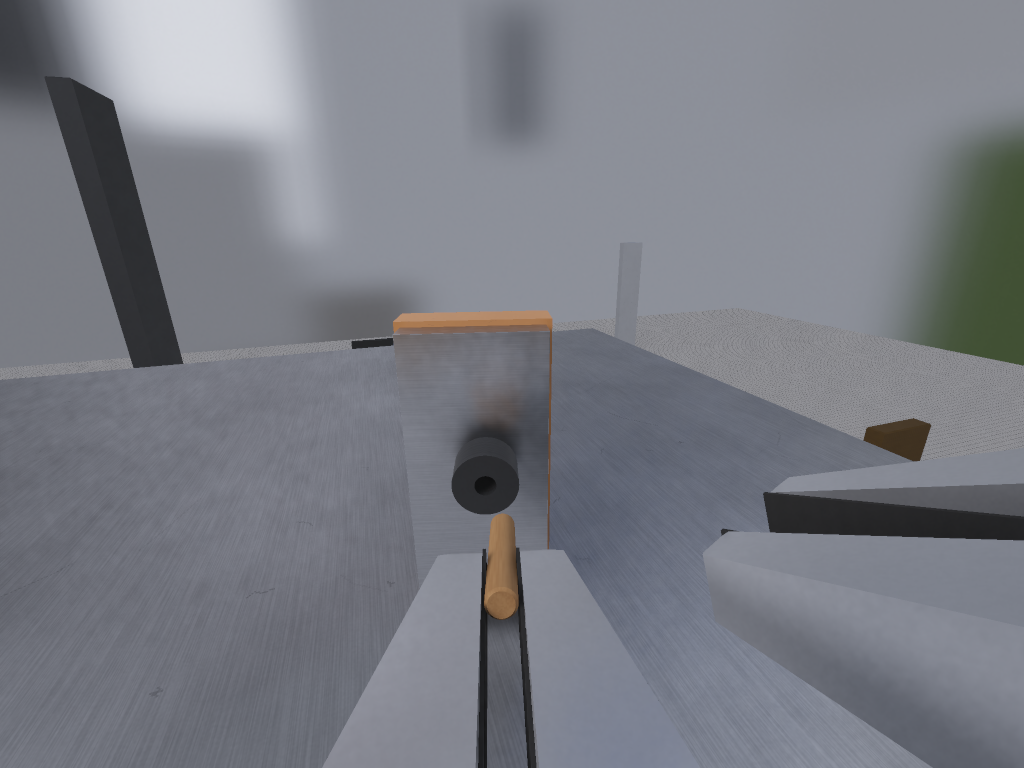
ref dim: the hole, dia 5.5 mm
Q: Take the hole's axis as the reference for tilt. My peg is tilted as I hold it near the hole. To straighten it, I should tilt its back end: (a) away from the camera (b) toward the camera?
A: a
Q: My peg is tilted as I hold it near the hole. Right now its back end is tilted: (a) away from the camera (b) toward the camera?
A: b
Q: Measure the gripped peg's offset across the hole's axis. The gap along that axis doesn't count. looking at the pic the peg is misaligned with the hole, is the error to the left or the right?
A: to the right
